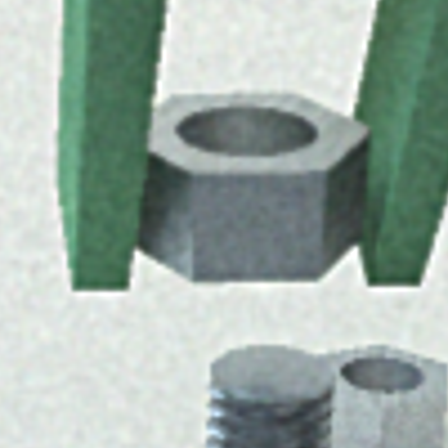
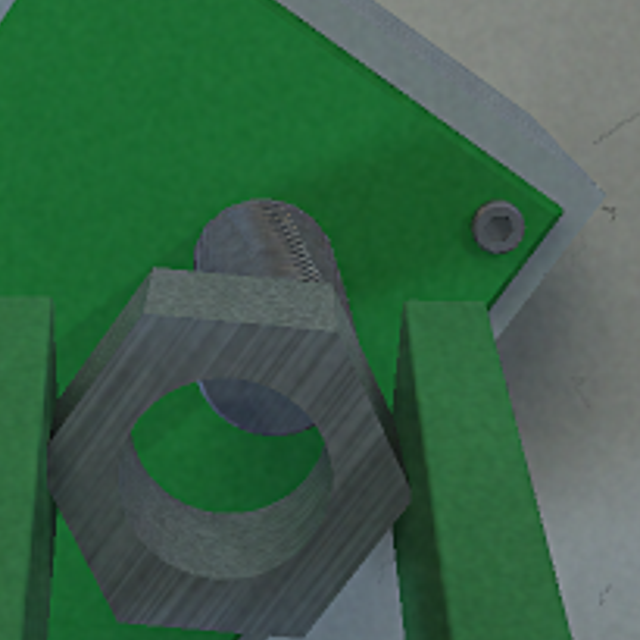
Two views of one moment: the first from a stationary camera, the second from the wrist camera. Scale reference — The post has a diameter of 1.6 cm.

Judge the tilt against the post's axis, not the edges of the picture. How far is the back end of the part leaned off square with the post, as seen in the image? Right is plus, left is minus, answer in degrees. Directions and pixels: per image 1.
-1.9°

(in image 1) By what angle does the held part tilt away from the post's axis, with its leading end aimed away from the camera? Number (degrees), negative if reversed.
1.1

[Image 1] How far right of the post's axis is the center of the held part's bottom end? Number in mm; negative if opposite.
-4.5

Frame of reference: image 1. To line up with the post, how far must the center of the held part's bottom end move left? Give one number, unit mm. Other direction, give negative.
-4.5

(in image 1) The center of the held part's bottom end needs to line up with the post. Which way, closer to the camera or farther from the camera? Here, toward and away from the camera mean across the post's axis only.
Farther

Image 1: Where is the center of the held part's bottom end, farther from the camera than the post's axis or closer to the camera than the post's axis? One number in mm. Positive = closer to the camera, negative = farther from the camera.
1.2
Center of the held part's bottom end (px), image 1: (243, 239)
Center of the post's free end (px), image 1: (272, 369)
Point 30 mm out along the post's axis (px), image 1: (288, 137)
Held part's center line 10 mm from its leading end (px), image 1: (245, 160)
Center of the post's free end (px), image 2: (276, 359)
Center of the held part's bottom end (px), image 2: (228, 421)
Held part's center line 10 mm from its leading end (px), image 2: (226, 463)
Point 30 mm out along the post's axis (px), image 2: (291, 472)
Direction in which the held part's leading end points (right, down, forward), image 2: [-0.01, -0.29, 0.96]
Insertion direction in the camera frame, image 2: [-0.04, -0.28, 0.96]
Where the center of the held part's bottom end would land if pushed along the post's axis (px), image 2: (225, 360)
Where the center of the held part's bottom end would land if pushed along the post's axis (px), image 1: (235, 371)
